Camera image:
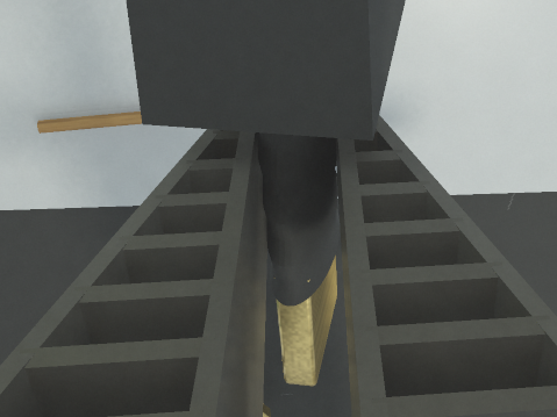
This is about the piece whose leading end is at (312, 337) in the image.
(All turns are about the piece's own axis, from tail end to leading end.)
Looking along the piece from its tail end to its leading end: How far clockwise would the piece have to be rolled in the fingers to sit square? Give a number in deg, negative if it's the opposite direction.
-12

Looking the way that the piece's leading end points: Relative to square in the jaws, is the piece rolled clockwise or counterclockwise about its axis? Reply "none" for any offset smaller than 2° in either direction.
clockwise
